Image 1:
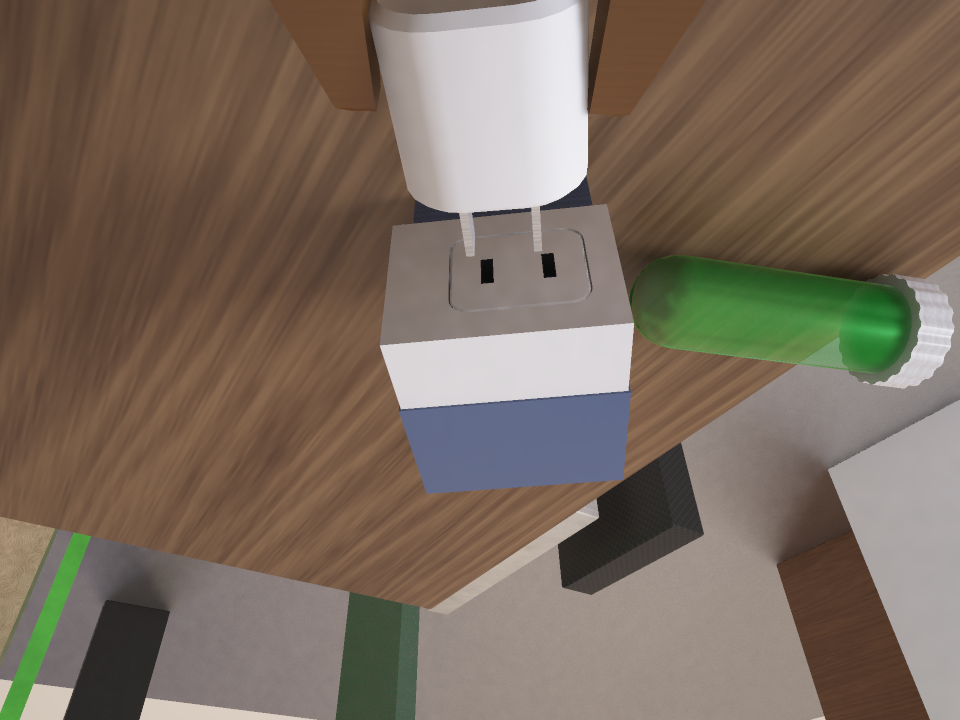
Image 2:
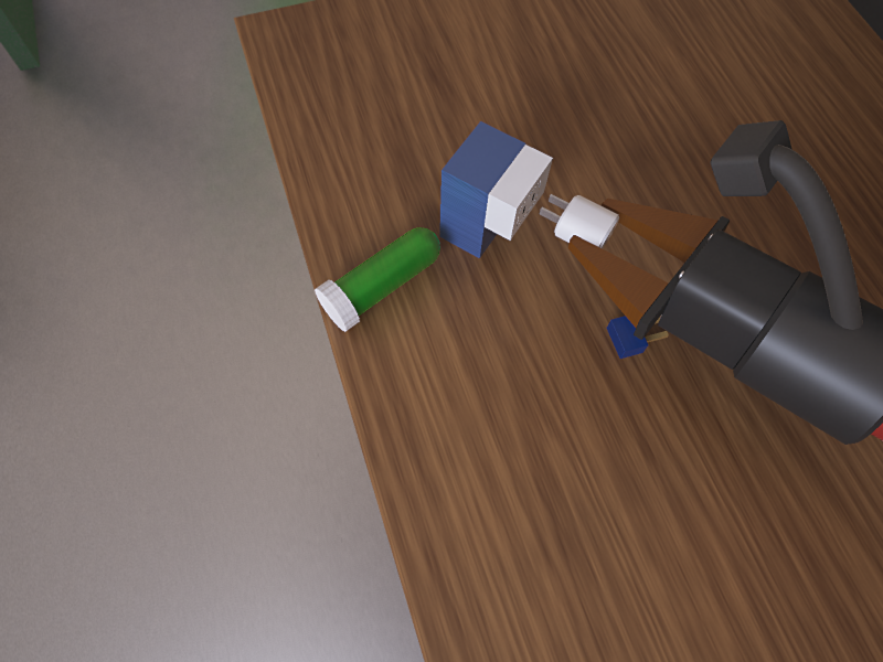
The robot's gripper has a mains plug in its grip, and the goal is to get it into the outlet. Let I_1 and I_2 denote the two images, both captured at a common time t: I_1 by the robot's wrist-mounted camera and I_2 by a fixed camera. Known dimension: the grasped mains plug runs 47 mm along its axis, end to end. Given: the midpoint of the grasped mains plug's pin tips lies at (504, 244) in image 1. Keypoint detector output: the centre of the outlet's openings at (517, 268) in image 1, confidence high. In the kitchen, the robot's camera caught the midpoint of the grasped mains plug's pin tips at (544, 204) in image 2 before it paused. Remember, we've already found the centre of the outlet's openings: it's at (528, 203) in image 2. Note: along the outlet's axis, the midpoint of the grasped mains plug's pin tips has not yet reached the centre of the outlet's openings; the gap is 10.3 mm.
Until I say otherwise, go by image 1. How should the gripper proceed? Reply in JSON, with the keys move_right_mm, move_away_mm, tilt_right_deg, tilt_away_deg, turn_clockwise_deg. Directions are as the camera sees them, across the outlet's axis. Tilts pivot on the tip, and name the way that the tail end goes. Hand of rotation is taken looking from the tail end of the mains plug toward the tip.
{"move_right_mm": 2.2, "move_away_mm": 4.6, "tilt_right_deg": 0, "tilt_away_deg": 0, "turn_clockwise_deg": -2}
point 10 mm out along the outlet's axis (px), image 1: (514, 229)
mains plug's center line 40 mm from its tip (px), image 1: (480, 30)
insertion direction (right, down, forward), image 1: [0.11, 0.65, 0.75]
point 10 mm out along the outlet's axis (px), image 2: (541, 210)
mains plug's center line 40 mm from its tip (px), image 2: (599, 231)
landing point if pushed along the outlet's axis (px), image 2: (531, 197)
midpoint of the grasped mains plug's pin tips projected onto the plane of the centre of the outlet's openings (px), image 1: (508, 284)
